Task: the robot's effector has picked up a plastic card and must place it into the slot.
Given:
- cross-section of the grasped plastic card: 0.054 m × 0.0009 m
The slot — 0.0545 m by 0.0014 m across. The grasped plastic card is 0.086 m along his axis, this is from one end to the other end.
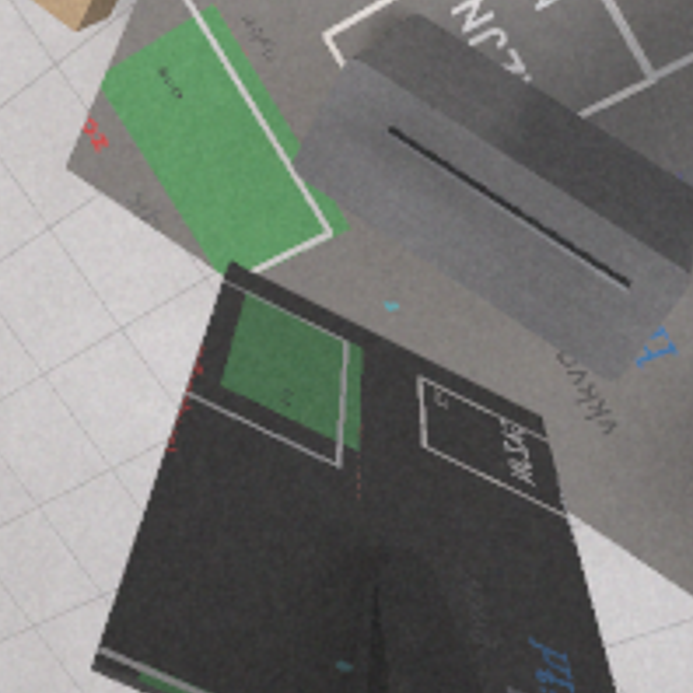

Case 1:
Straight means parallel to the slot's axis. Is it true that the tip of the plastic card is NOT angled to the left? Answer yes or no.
no
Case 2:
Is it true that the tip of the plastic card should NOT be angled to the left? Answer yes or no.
yes
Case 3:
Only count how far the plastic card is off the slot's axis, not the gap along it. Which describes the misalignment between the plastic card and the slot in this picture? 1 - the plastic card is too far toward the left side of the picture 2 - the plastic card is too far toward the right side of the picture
1
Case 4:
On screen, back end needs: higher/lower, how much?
Lower, 5.2°
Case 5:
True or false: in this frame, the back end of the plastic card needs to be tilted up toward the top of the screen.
False
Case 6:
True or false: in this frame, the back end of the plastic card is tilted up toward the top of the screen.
True
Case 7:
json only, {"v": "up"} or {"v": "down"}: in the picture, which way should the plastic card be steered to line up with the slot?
{"v": "up"}
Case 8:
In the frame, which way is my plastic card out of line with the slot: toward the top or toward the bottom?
bottom
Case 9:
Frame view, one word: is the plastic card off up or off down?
down
